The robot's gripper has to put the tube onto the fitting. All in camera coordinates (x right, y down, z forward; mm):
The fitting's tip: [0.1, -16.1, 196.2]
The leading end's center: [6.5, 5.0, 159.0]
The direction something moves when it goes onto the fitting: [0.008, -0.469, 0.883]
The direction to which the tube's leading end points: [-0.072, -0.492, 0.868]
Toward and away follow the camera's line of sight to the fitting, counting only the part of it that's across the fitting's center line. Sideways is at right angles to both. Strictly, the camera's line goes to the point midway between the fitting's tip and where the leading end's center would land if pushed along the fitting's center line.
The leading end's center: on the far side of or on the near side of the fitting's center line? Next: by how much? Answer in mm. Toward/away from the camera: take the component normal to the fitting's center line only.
Far side, 1.4 mm

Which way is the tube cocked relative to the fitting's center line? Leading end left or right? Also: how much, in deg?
Left, 5 degrees

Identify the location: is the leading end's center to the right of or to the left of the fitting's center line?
Right

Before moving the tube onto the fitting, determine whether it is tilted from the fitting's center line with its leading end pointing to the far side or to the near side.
Near side
